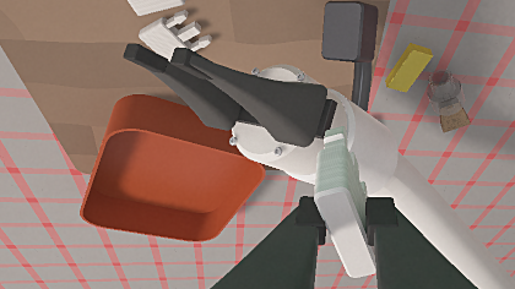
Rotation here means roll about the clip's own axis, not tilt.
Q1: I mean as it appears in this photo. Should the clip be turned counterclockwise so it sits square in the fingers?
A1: No
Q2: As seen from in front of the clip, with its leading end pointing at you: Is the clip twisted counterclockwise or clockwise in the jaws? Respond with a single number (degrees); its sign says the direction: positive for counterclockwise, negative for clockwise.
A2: -18
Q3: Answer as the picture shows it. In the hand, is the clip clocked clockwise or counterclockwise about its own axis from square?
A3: Counterclockwise
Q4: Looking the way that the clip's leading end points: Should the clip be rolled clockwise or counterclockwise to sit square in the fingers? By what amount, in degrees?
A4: Clockwise, 18°
